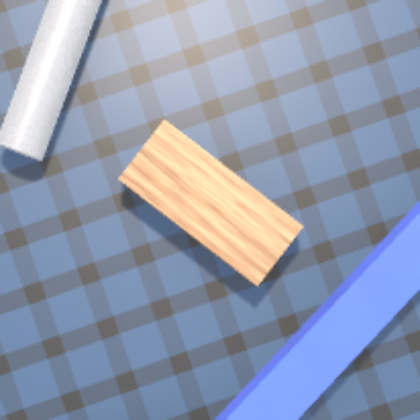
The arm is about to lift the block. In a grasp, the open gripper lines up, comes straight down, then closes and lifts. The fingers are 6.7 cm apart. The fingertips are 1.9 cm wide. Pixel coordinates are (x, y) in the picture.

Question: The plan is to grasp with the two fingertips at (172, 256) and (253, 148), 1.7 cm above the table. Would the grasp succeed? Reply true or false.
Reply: true
